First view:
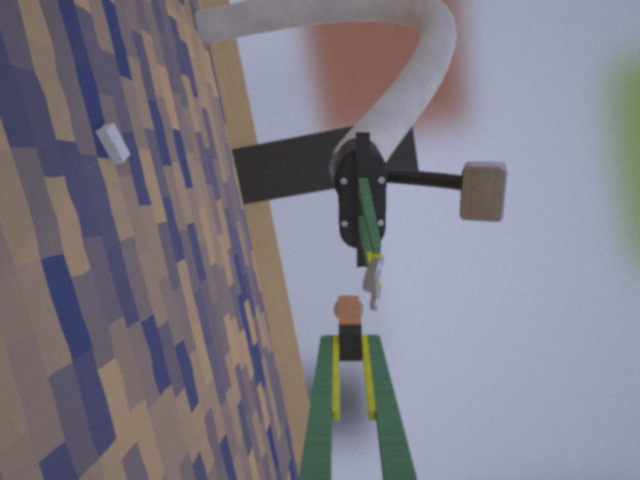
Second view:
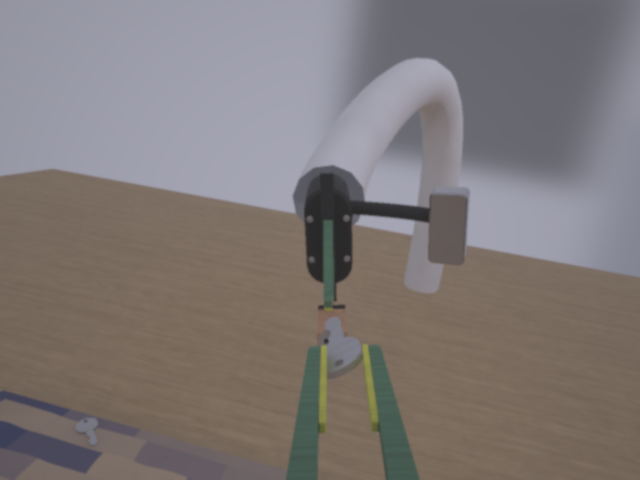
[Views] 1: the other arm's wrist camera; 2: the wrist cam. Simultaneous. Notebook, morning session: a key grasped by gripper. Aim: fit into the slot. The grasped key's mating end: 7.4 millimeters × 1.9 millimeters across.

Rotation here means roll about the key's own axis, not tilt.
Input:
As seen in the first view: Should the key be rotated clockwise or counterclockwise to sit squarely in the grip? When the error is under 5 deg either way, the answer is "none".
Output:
counterclockwise
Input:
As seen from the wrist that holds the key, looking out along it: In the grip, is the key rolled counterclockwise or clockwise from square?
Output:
counterclockwise
